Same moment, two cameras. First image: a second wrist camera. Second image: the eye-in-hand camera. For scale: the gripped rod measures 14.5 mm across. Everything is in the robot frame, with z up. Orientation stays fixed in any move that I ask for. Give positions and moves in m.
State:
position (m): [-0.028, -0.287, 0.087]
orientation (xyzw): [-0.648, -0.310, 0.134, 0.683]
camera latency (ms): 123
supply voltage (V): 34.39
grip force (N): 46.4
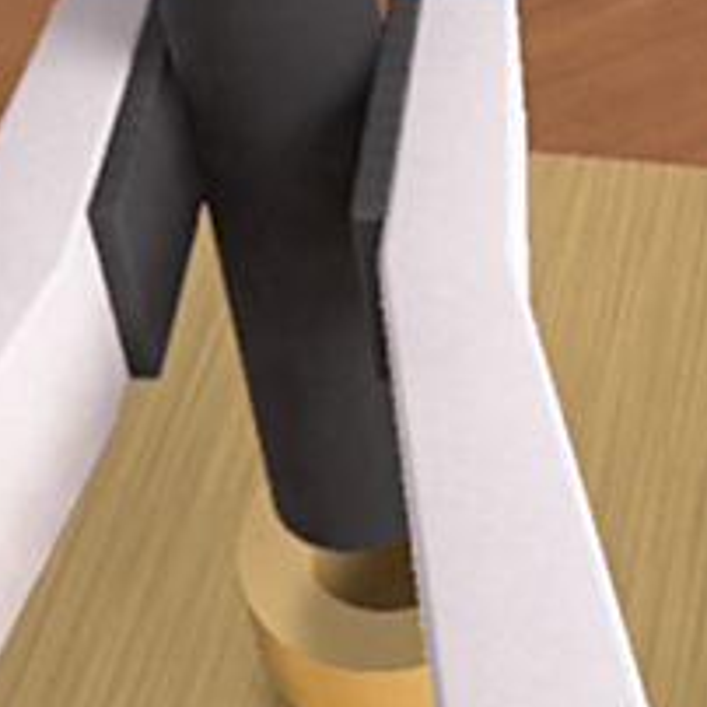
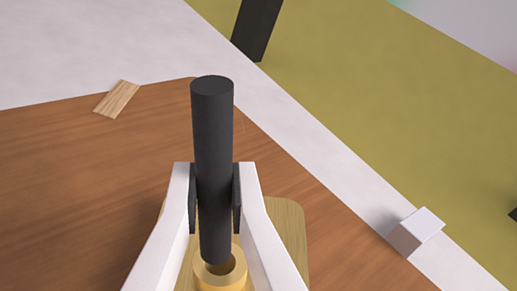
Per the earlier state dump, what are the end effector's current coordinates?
[-0.028, -0.287, 0.087]

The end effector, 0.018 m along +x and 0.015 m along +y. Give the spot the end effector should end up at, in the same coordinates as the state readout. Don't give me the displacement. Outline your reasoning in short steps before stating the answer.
Now at [-0.028, -0.287, 0.087]
Move by [0.018, 0.015, 0.000]
x: -0.028 + 0.018 = -0.010
y: -0.287 + 0.015 = -0.272
z: 0.087 + 0.000 = 0.087
Answer: [-0.010, -0.272, 0.087]
